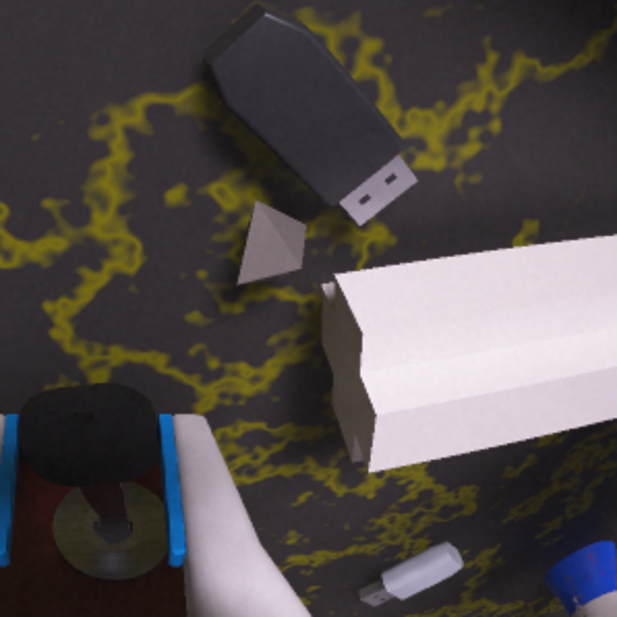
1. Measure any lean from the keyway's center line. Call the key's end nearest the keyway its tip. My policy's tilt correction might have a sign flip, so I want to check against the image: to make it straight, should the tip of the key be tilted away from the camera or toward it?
The tip should be tilted toward the camera.
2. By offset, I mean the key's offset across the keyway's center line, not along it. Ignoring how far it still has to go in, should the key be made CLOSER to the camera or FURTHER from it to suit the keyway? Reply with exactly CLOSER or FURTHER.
FURTHER
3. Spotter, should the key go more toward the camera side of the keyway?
No
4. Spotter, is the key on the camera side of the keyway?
Yes
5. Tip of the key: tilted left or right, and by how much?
Right by 11.1°
